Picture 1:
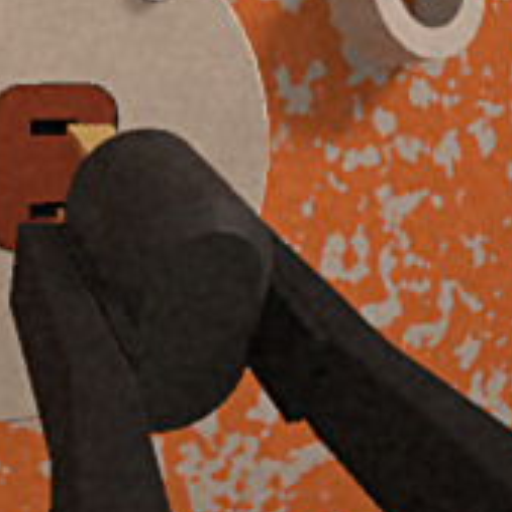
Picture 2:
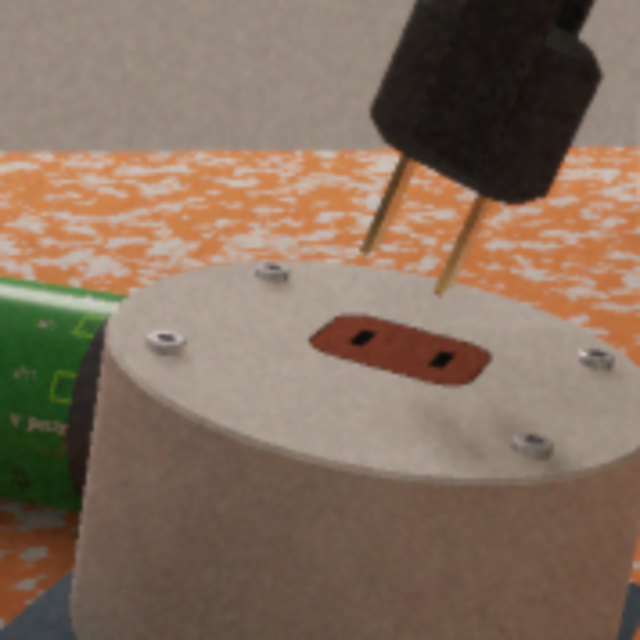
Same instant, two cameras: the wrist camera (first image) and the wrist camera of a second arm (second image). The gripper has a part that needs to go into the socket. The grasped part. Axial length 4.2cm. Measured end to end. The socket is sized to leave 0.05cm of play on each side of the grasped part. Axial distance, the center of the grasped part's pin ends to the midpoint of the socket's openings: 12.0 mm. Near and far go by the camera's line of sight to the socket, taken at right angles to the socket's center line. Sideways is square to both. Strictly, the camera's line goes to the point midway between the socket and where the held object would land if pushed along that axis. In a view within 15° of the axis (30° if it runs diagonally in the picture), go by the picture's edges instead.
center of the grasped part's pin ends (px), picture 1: (82, 171)
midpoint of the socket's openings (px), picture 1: (53, 169)
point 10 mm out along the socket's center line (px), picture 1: (73, 181)
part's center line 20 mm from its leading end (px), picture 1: (128, 237)
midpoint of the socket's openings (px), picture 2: (401, 348)
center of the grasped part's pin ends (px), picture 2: (406, 270)
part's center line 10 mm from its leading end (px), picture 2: (431, 212)
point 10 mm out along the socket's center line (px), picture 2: (412, 286)
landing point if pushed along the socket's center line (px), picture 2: (393, 344)
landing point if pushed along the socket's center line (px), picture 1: (58, 157)

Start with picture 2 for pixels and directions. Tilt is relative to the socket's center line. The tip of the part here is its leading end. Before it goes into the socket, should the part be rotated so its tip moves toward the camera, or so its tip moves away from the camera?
It should be rotated so its tip moves toward the camera.

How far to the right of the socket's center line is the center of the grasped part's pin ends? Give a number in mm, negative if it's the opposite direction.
-1

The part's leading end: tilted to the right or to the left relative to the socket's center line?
left

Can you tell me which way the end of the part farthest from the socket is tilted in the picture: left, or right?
Right

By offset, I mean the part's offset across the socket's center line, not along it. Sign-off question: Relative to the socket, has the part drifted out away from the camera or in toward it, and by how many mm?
Out away from the camera, 1 mm

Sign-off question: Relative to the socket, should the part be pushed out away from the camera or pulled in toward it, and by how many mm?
In toward the camera, 1 mm

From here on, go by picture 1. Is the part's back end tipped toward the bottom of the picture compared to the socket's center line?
yes

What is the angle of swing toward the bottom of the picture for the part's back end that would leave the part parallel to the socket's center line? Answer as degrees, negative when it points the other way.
-12.2
